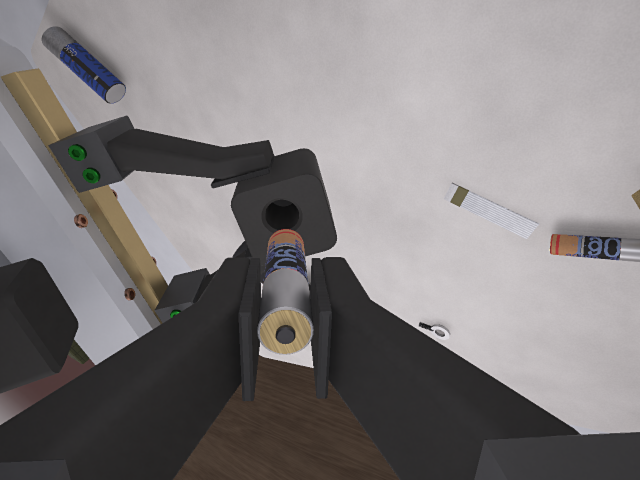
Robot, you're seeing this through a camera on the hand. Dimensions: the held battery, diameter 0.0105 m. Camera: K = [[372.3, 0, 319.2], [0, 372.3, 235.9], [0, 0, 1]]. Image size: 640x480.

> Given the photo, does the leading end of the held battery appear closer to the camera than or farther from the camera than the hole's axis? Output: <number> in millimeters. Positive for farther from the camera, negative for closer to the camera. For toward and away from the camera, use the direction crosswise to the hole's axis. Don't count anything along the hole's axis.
1.1

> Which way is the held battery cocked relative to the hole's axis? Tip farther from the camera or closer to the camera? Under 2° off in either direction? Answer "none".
farther

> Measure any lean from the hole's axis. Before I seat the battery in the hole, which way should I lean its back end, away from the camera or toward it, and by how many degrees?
Away from the camera, by 8 degrees.

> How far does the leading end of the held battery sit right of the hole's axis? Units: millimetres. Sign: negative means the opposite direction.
1.4
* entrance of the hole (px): (282, 216)
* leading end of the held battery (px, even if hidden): (286, 245)
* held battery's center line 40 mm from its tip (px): (285, 320)
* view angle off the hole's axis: 26°
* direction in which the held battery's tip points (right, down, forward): [-0.08, -0.34, 0.94]
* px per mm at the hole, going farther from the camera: 2.7
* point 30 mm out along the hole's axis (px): (280, 266)
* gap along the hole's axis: 17.0 mm
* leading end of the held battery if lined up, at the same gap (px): (281, 241)
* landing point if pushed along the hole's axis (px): (286, 219)
